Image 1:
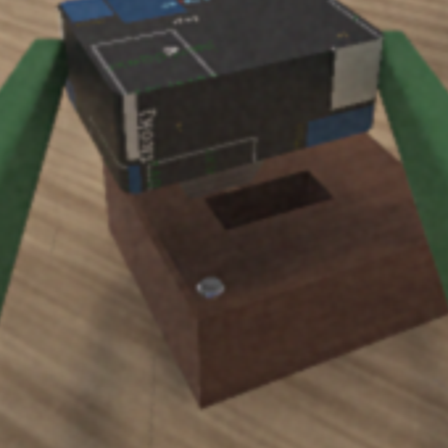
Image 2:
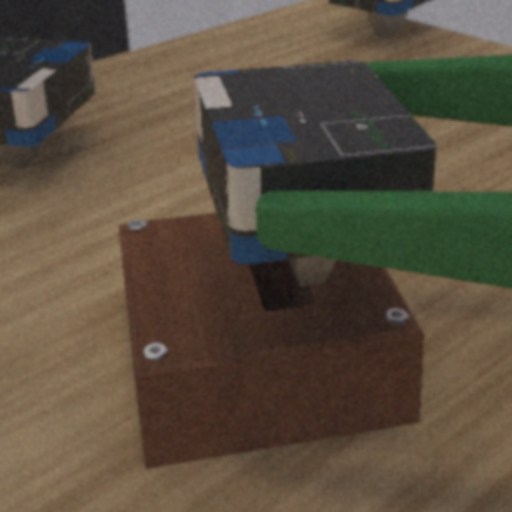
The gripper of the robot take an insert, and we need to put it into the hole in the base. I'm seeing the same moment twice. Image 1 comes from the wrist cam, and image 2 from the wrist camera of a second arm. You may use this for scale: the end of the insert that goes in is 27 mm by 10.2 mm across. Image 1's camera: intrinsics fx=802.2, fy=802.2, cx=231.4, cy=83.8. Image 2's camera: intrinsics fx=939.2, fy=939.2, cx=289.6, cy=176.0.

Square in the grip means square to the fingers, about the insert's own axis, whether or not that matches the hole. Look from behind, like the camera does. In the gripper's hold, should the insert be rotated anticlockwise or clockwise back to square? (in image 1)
It should be rotated clockwise by 24 degrees.
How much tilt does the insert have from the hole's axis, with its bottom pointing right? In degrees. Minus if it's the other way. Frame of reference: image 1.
-1
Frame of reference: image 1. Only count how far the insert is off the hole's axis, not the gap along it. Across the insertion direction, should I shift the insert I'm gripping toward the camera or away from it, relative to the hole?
I should shift it away from the camera.
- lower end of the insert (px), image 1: (215, 184)
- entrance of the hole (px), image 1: (268, 198)
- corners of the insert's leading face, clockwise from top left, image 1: (180, 185), (239, 169), (250, 182), (190, 199)
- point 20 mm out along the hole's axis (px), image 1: (270, 132)
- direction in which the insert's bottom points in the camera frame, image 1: [-0.01, 0.87, 0.50]
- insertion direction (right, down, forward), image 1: [0.00, 0.87, 0.49]
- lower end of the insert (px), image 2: (304, 268)
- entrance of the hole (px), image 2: (279, 276)
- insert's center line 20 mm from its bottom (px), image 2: (304, 197)
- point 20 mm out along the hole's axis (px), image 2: (277, 211)
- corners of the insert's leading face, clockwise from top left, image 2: (286, 254), (308, 251), (323, 283), (300, 286)
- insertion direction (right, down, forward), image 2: [0.02, 0.89, 0.45]
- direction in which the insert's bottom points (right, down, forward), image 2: [0.01, 0.90, 0.44]
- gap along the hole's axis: 1.20 cm
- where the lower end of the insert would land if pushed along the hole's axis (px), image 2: (305, 308)
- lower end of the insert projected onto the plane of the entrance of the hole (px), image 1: (216, 223)
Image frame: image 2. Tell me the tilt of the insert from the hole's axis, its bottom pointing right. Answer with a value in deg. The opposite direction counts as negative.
-1
